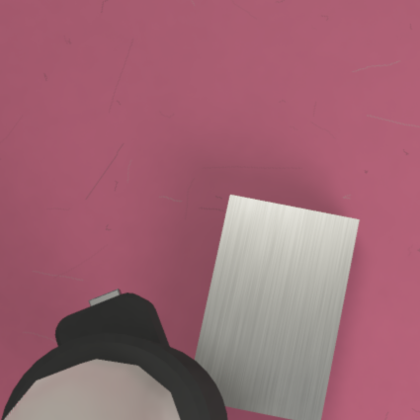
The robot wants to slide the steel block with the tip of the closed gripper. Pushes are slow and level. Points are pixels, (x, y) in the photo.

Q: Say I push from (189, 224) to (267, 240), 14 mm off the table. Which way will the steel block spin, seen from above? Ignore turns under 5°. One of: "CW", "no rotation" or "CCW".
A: CW
